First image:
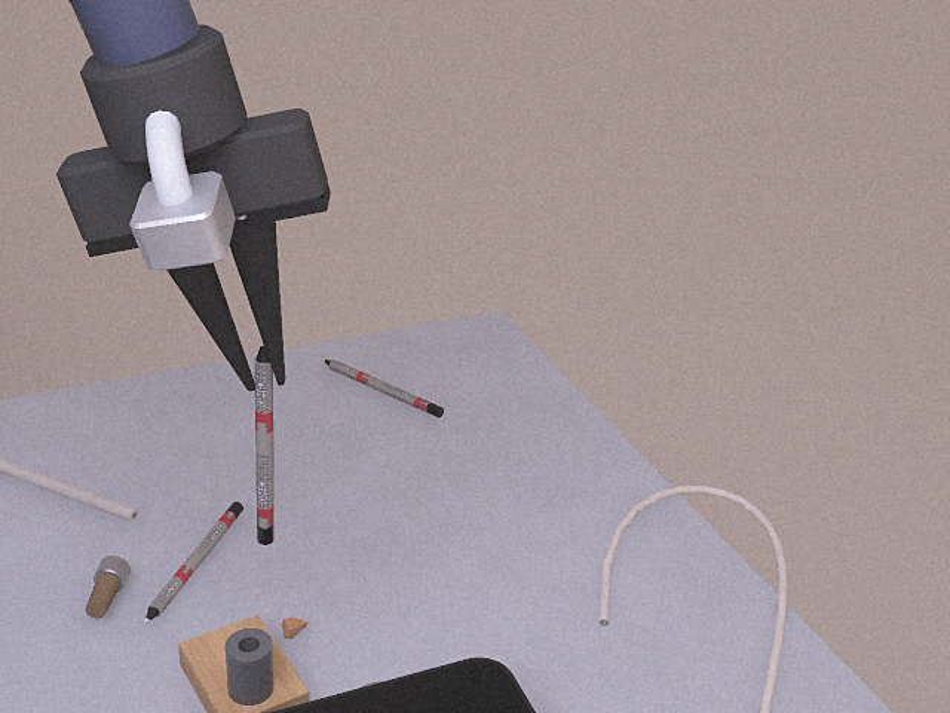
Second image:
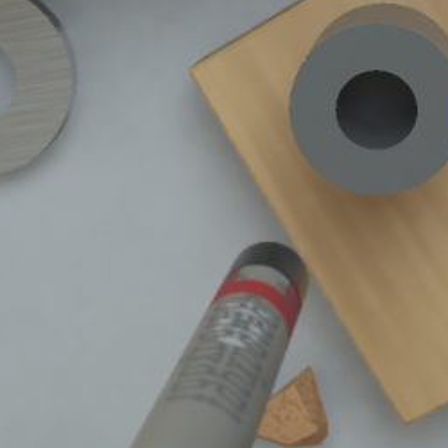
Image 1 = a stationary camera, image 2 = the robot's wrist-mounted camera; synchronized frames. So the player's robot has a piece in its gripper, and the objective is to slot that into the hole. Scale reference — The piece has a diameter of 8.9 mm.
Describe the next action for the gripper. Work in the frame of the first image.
Move the piece 11 mm to the left and 8 mm toward the viewer. Then guide it straight in.
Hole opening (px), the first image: (248, 644)
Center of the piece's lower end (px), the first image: (265, 540)
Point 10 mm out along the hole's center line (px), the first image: (248, 631)
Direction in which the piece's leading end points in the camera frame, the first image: [-0.09, 0.85, 0.52]
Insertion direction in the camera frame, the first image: [-0.07, 0.85, 0.52]
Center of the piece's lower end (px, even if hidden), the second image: (270, 277)
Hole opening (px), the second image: (376, 110)
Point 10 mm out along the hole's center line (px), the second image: (374, 120)
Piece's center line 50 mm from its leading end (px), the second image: (207, 417)
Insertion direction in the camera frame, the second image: [0.22, -0.14, 0.97]
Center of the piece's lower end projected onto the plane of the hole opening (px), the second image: (310, 171)
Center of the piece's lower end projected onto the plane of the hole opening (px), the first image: (268, 632)
